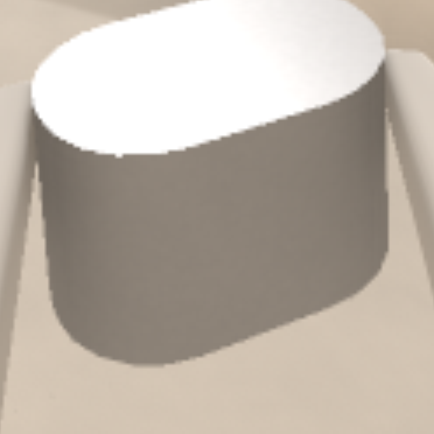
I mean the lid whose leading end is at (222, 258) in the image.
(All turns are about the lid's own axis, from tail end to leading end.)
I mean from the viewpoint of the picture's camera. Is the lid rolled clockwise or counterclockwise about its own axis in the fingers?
counterclockwise
